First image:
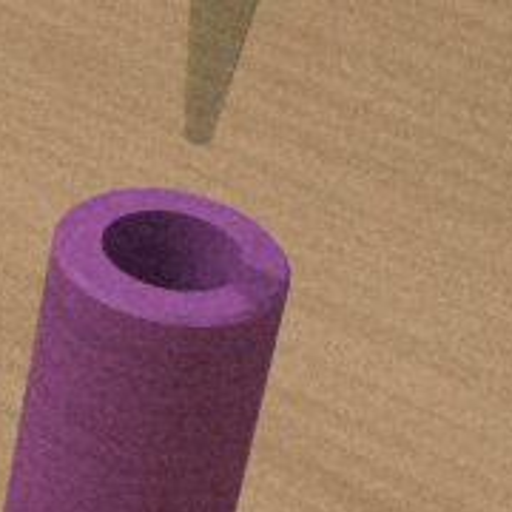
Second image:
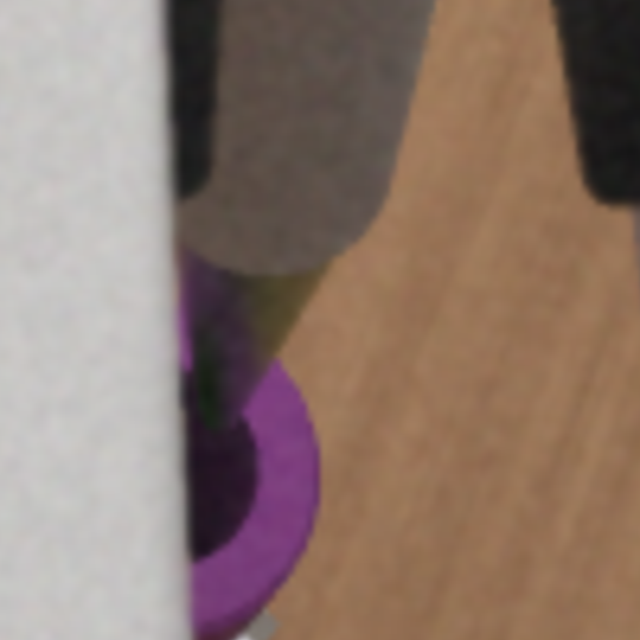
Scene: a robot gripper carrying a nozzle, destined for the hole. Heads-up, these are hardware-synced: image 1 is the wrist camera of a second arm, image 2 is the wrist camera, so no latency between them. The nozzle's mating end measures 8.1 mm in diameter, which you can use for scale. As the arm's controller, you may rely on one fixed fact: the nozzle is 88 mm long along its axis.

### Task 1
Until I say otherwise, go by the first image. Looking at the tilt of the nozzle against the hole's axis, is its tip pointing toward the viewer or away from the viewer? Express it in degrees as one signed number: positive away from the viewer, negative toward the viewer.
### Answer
9
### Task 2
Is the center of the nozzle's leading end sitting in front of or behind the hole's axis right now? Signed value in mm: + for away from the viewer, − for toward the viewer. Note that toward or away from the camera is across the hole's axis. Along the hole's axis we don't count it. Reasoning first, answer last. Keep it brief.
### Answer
The first image: tip at (197, 135), hole at (173, 250)
The second image: tip at (220, 413), hole at (163, 464)
Let g be the gap along the axis, d the offset away from the first image's camera, and s the offset to the right in the first image
s ≈ 0.0 mm
In the first image it looks 6.6 mm out along the axis: 0.85 g + 0.53 d = 6.6
In the second image it looks 0.7 mm across the axis (right is positive): 0.78 d + 0.63 s = 0.7
Solving: g = 7.2 mm, d = 0.9 mm
Answer: 0.9
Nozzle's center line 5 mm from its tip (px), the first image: (210, 65)
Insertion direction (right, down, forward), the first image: [-0.15, 0.73, 0.66]
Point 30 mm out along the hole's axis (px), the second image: (324, 230)
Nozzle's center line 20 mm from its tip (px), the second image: (249, 251)
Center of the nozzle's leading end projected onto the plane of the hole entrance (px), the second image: (184, 464)
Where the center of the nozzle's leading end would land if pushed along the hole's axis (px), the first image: (175, 242)
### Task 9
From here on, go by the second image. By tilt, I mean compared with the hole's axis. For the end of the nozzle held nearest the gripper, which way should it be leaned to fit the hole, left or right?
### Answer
right
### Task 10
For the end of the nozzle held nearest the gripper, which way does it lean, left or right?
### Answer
left
